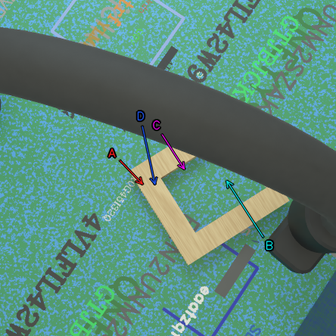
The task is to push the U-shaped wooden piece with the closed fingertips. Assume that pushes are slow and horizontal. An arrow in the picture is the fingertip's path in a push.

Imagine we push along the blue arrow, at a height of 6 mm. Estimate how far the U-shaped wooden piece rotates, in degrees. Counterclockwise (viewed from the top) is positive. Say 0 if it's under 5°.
16
